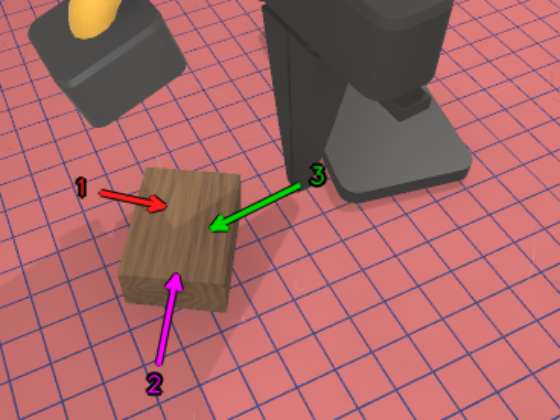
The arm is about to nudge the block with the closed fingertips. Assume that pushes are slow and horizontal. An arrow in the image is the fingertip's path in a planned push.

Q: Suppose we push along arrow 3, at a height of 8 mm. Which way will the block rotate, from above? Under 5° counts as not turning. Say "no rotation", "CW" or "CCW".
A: CCW
